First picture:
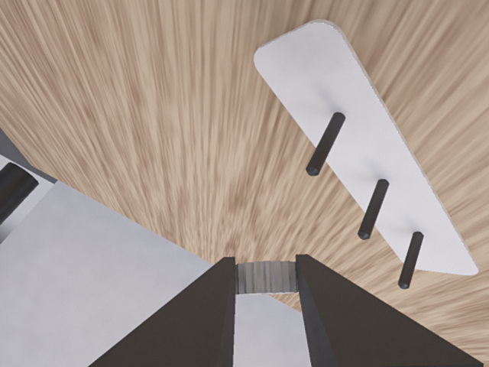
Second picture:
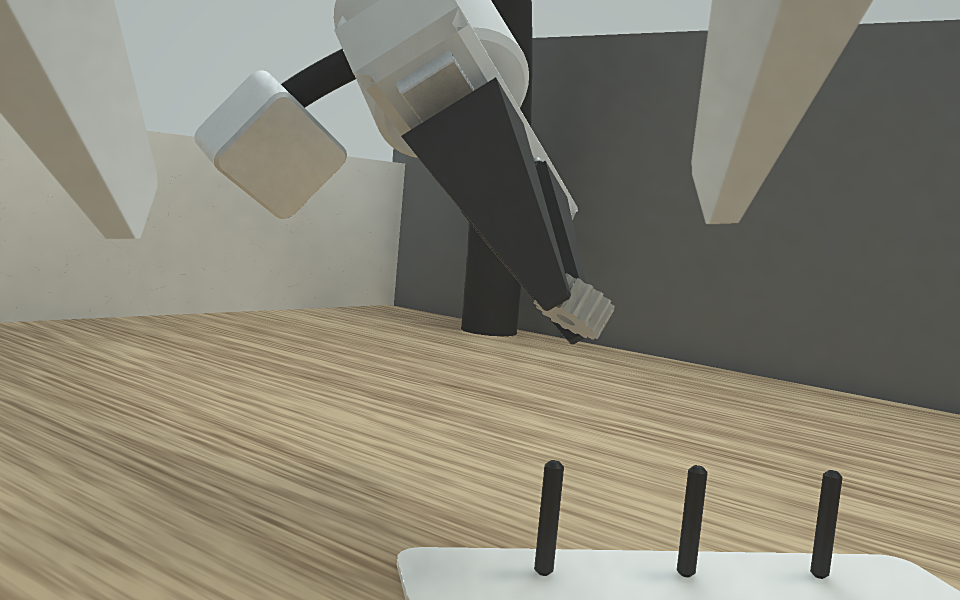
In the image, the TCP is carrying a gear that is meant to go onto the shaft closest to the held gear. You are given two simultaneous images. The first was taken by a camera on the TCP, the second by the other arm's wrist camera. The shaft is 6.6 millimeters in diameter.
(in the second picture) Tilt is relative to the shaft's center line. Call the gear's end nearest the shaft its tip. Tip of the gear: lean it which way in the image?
Right
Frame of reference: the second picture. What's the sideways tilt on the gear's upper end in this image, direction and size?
Right, 23.6°
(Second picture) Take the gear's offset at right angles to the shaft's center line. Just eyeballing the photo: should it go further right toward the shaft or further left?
It should go further right.
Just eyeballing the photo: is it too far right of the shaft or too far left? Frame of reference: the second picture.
It's too far left.
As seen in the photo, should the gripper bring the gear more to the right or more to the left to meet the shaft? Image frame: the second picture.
It should bring it more to the right.
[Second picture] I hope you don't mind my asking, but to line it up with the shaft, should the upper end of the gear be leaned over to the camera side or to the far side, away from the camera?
Camera side
